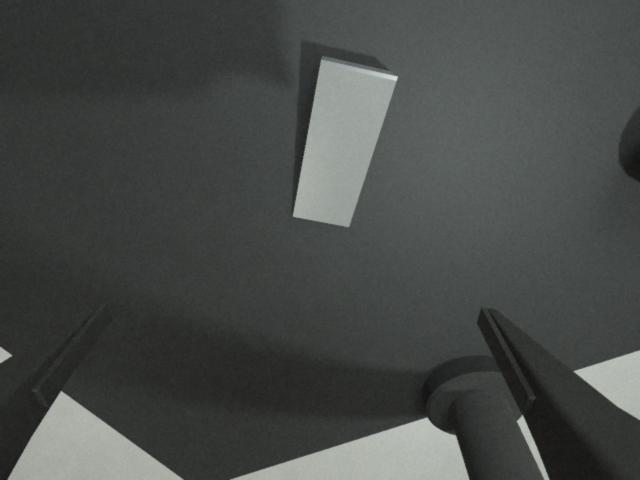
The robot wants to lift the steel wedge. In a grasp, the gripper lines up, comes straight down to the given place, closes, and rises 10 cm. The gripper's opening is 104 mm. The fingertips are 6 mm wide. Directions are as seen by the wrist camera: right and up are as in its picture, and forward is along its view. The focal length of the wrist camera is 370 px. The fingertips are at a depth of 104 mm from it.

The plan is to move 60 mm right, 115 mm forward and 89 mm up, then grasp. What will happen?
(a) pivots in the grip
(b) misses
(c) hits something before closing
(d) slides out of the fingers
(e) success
c
